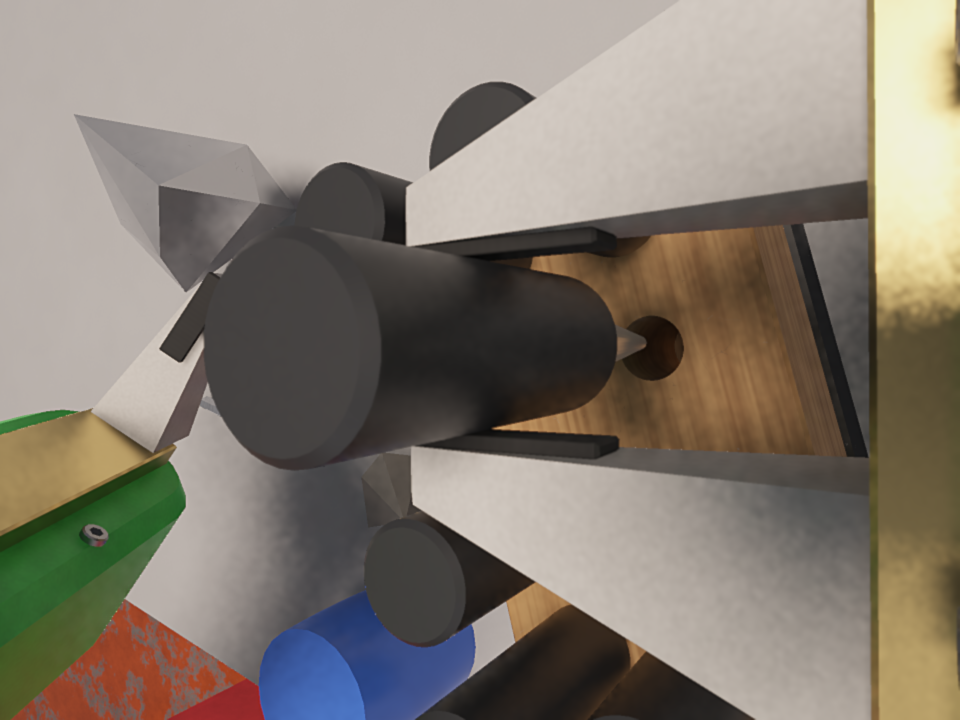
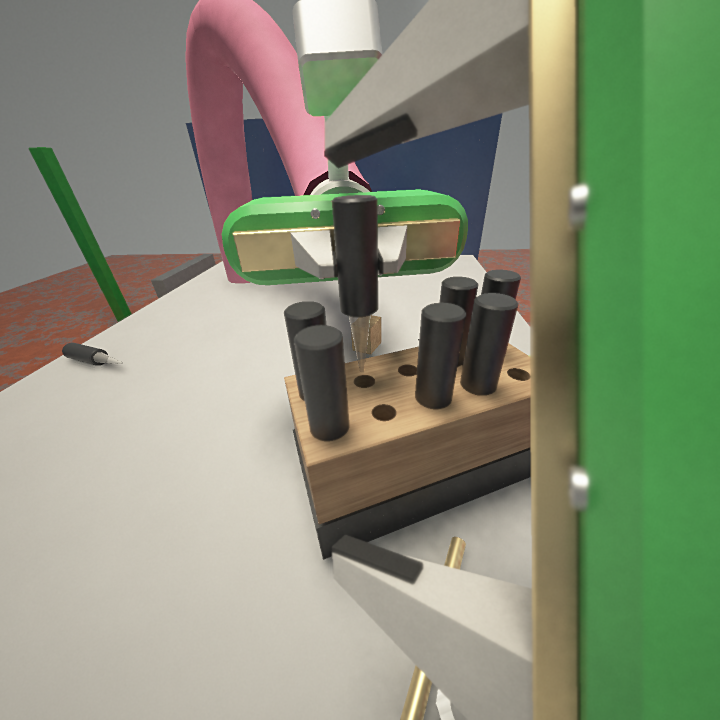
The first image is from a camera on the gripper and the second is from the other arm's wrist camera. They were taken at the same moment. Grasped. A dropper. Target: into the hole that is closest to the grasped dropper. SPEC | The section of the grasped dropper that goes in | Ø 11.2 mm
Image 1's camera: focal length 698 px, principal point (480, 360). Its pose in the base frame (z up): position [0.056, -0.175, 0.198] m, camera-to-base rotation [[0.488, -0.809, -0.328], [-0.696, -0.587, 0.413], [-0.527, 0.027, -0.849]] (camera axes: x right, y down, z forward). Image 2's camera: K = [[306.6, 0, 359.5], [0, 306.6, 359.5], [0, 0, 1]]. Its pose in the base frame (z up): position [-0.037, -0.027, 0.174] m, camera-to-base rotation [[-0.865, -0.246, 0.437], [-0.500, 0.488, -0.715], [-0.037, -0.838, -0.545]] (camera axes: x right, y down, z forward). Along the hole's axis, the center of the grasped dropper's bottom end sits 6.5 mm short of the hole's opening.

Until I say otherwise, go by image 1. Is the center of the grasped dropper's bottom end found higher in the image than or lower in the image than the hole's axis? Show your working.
Tip at (640, 342), hole at (651, 348)
Gap along the axis ≈ 6.5 mm
Pushed straight in, it lands at (651, 342)
Its miss has a component of 5.8 px toward the top of the picture
Scale that way ≈ 5.5 px/mm
Offset = 5.8 / 5.5 = 1.1 mm
=> Higher
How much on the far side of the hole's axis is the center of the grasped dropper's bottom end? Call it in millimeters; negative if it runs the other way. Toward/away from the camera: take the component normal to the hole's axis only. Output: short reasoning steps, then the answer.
Image 1: tip at (640, 342), hole at (651, 348)
Image 2: tip at (362, 371), hole at (364, 381)
Let g be the gap along the axis, d the offset away from image 1's camera, and s the offset downward in image 1
s ≈ -1.0 mm
In image 1 it looks 1.8 mm out along the axis: 0.31 g + 0.95 d + 0.01 s = 1.8
In image 2 it looks 5.2 mm out along the axis: 0.8 g - 0.6 d + 0.07 s = 5.2
Solving: g = 6.4 mm, d = -0.2 mm
=> -0.2
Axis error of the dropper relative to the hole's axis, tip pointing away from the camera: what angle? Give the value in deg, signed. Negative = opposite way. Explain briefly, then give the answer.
If it were straight, the dropper would be seen about 19° from end-on
It's seen about 18° from end-on
Its tail end leans 19 - 18 = 1° nearer to the camera, so its tip points further from the camera
=> +1
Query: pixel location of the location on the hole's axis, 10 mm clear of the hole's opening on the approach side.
(632, 349)
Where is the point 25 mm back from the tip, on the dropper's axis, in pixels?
(584, 343)
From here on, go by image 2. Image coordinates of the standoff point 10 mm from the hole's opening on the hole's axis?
(363, 366)
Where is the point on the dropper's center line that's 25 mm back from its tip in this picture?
(360, 329)
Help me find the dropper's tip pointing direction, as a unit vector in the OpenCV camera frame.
[0.04, 0.84, 0.53]
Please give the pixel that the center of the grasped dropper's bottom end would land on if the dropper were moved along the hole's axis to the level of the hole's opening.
(362, 381)
